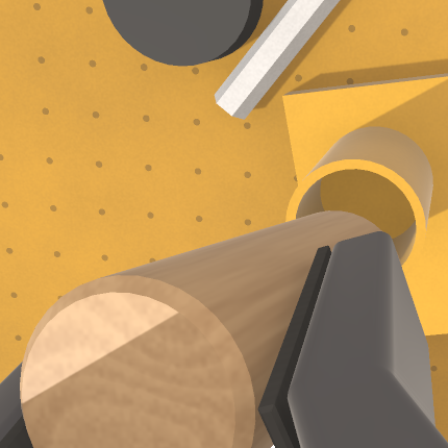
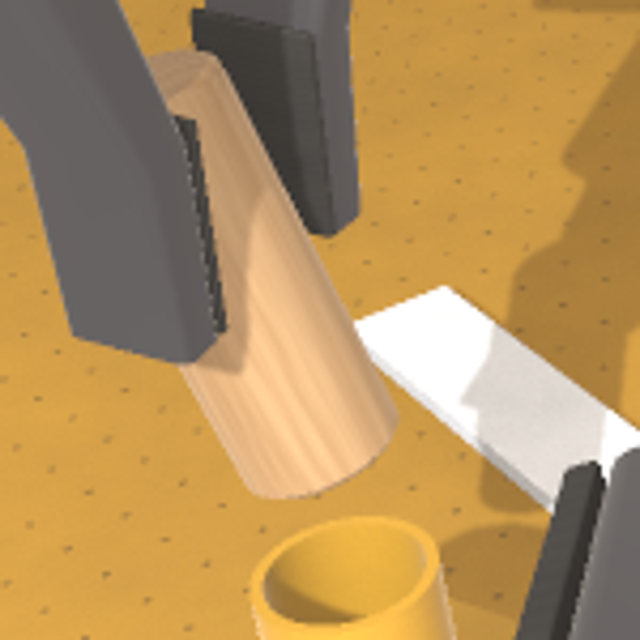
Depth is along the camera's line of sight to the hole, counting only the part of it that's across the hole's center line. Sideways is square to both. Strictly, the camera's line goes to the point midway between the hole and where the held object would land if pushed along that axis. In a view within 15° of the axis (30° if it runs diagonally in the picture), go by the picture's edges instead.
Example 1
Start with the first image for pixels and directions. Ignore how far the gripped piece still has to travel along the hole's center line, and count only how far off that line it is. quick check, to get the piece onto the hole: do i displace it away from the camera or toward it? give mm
toward the camera, 1.5 mm

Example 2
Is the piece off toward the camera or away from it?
away

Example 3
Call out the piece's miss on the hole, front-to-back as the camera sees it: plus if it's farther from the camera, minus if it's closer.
+1.5 mm

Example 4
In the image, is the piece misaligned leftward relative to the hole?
No

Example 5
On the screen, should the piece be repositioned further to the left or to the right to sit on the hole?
It should be repositioned further to the left.

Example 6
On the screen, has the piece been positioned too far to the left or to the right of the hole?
It has been positioned too far to the right.

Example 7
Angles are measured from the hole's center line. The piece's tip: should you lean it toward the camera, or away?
toward

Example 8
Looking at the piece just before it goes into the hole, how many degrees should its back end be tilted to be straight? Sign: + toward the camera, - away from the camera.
-6°

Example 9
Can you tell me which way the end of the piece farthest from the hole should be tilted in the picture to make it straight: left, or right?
Right

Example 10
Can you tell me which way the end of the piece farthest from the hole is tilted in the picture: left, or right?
Left
